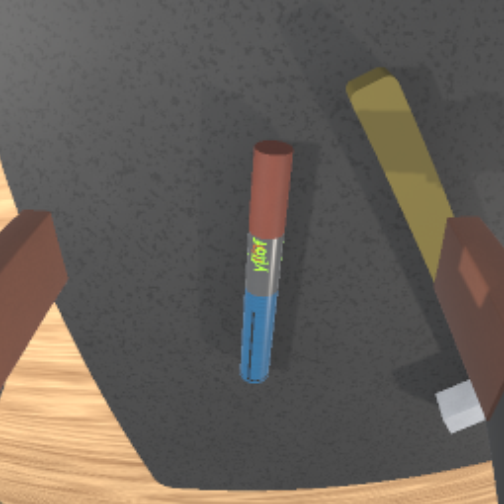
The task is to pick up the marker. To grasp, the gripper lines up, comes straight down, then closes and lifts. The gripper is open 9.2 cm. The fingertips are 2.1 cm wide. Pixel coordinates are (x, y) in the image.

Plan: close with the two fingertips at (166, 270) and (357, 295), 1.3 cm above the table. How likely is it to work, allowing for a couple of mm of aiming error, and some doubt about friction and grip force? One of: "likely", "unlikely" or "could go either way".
could go either way
